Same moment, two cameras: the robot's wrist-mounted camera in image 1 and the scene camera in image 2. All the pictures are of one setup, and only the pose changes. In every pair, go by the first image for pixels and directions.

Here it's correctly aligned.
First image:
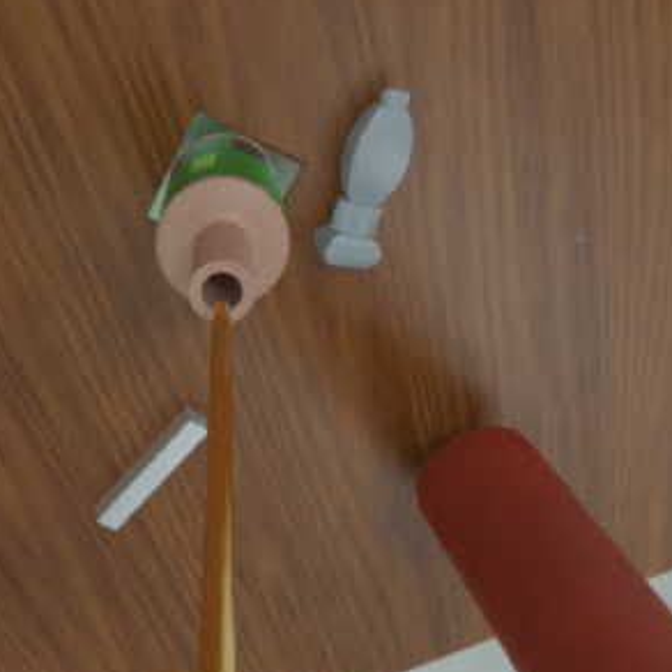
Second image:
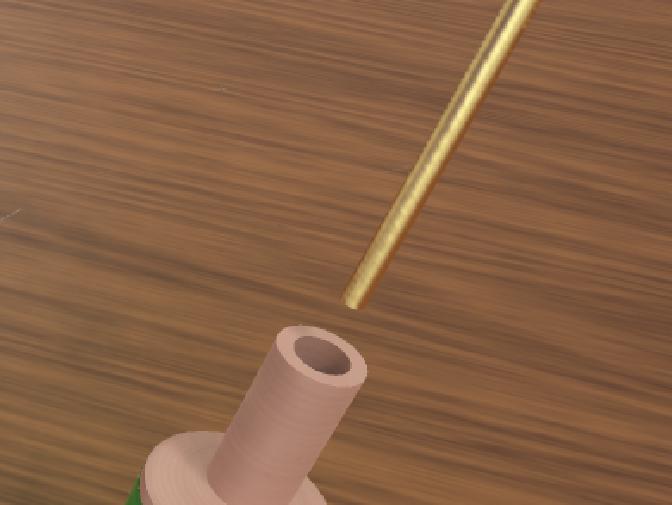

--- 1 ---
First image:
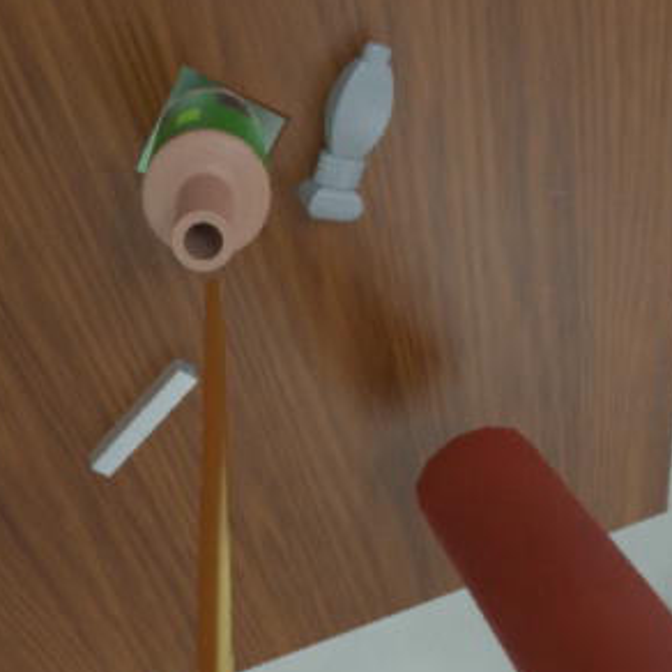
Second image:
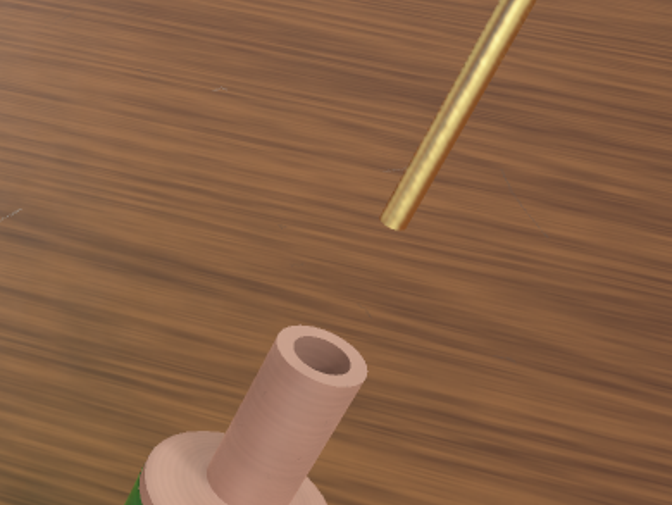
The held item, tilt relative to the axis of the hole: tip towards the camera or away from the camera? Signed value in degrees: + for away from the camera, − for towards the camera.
0

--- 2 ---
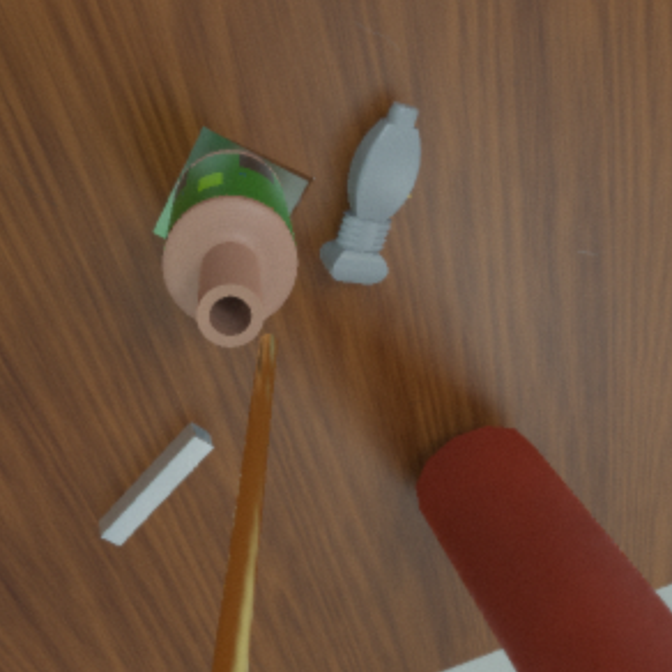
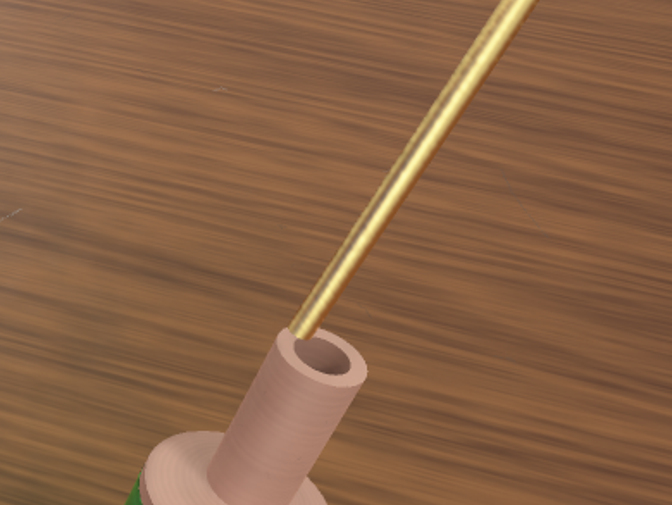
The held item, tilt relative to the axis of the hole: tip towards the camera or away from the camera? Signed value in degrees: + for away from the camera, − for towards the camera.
+4
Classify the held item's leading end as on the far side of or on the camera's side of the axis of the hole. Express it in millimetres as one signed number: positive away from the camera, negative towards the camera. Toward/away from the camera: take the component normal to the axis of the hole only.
+4.1
